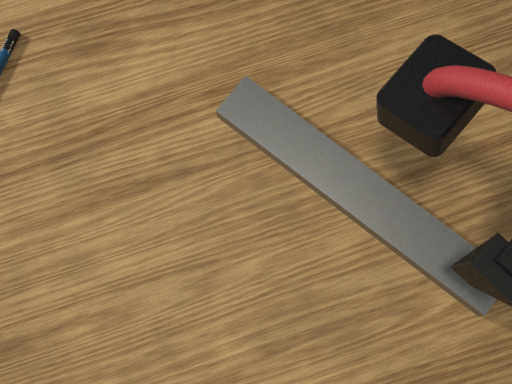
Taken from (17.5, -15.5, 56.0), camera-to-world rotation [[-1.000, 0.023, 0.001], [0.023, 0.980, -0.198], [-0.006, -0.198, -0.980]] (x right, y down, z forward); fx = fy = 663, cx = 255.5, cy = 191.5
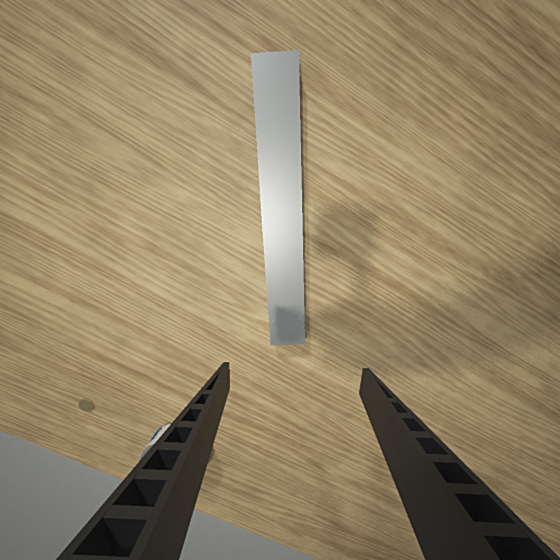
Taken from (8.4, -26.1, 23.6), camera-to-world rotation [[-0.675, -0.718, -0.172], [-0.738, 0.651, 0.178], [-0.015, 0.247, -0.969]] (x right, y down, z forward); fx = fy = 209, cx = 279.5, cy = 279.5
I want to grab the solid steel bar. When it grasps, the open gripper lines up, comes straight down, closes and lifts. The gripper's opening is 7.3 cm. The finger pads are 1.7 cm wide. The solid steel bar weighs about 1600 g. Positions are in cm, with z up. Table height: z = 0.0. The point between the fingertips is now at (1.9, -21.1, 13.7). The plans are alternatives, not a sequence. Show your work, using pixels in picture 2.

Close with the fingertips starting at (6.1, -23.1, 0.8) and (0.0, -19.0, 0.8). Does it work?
Open fingertips: (277, 261) and (287, 322)
Their height above the table: 0.8 cm
Way in: a finger hits the solid steel bar at (280, 329).
Answer: No.

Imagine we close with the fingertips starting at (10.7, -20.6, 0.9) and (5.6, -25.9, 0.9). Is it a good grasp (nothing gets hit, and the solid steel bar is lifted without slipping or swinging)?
Open fingertips: (231, 245) and (299, 247)
Their height above the table: 0.9 cm
Way in: a finger hits the solid steel bar at (302, 256).
Answer: No.

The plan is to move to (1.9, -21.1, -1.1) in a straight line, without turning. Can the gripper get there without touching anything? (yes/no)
Path of the gripper's tip: (295, 378) to (288, 294)
Height above the table: 13.7 cm to -1.1 cm
After 13.8 cm, a finger hits the table at (322, 292).
Answer: no

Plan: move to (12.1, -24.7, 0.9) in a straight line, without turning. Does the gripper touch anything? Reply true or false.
Path of the gripper's tip: (295, 378) to (249, 209)
Height above the table: 13.7 cm to 0.9 cm
After 15.7 cm, a finger hits the solid steel bar at (290, 225).
Answer: true
